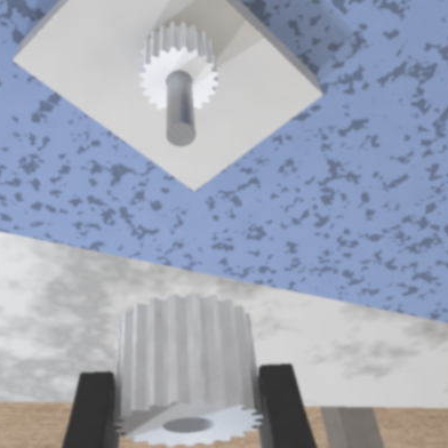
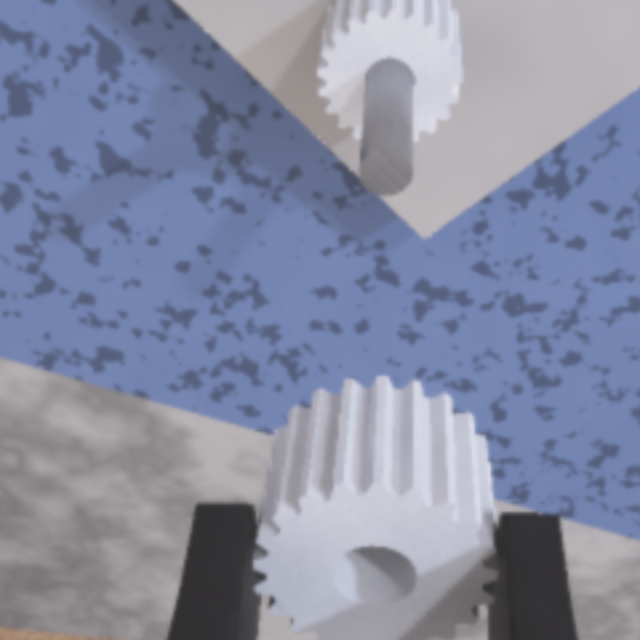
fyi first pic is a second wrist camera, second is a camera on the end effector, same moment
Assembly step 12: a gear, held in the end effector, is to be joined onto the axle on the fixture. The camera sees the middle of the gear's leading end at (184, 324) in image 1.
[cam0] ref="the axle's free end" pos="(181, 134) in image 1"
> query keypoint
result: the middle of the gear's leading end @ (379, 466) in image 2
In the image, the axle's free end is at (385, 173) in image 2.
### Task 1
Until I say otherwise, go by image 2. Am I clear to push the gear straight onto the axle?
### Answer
No. Swing the gear's rear end 10° away from the camera, pivoting on its leading end. Move the gear 0.7 mm left. Then slide it straight on.
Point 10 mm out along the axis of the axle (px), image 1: (181, 154)
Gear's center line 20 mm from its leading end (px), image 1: (188, 423)
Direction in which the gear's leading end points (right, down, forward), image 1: [-0.04, -0.71, 0.70]
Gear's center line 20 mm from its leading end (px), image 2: (374, 574)
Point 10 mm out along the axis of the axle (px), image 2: (384, 205)
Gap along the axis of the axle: 69.4 mm
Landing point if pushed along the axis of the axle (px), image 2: (389, 173)
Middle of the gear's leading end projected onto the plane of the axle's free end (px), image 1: (178, 134)

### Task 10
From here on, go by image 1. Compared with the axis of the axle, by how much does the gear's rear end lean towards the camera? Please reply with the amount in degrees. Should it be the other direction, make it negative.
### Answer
-10
